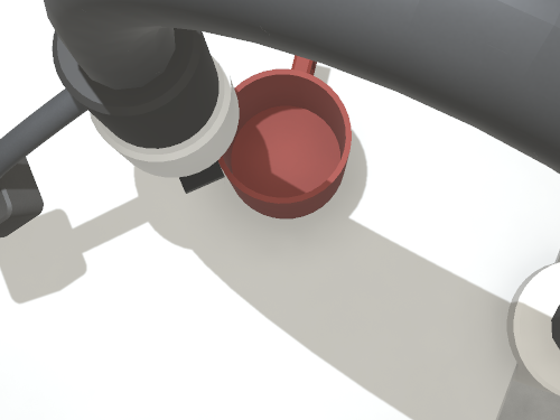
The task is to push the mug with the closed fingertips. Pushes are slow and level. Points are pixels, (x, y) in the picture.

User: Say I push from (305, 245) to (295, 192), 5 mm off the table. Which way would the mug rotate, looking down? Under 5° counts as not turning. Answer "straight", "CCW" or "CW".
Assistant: straight
